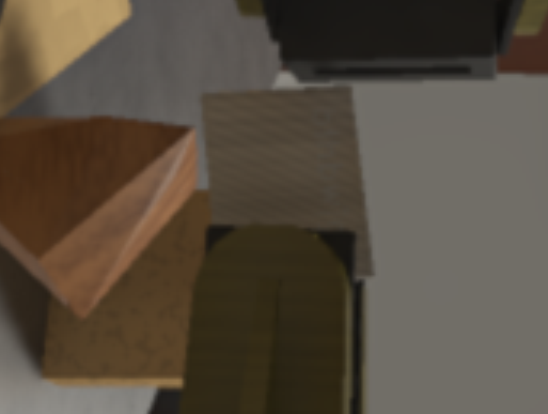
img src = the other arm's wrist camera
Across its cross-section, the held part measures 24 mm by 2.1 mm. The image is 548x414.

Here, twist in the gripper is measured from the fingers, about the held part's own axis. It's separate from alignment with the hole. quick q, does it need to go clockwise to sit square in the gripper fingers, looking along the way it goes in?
no

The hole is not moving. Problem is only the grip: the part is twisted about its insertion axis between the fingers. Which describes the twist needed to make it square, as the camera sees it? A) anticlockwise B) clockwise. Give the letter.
A

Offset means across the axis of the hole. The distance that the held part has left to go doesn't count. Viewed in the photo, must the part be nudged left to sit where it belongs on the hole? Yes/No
No

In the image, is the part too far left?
Yes

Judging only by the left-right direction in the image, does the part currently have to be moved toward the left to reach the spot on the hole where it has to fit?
No

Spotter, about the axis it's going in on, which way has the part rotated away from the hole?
Clockwise

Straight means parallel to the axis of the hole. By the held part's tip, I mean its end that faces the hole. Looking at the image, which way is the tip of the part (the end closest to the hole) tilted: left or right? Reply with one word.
left

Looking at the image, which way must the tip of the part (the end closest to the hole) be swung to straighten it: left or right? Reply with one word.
right

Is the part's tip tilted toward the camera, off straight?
No.
